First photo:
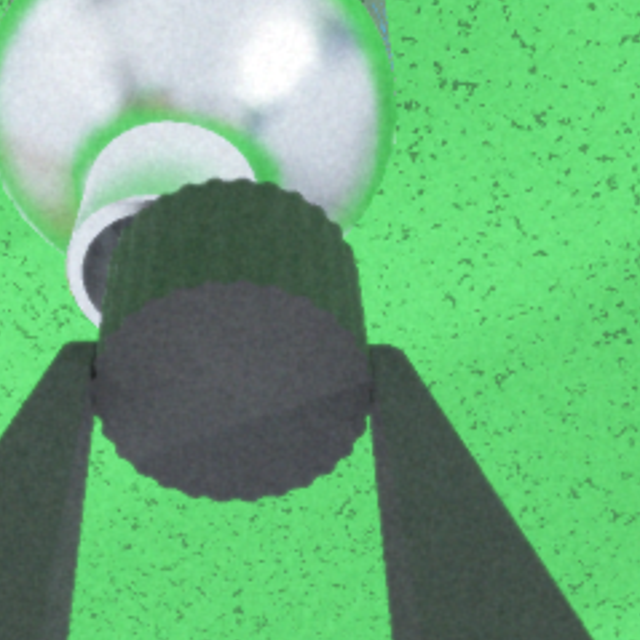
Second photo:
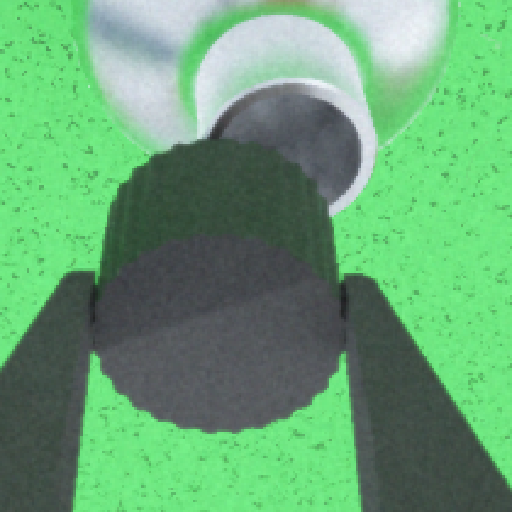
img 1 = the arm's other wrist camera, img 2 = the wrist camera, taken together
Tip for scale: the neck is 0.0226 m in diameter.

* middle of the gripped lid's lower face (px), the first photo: (232, 284)
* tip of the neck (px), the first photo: (158, 277)
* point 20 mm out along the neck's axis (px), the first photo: (139, 385)
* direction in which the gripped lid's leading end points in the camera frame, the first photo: [0.05, -0.46, 0.89]
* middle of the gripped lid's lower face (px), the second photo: (219, 234)
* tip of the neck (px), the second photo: (289, 157)
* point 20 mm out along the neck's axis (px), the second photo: (305, 252)
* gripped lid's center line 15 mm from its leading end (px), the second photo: (218, 313)
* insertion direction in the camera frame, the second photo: [0.00, -0.46, 0.89]
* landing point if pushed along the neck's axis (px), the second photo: (216, 194)
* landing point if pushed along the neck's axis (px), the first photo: (236, 241)
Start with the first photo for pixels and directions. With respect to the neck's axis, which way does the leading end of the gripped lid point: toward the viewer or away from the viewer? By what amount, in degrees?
0°
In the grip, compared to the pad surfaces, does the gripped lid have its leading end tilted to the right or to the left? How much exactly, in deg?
0°
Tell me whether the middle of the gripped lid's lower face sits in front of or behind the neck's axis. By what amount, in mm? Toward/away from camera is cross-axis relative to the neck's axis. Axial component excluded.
in front, 7 mm
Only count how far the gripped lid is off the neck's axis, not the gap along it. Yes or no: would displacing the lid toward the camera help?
No
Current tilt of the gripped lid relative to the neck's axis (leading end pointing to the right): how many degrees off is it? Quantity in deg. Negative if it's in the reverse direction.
-3
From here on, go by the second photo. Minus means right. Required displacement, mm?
-10 mm
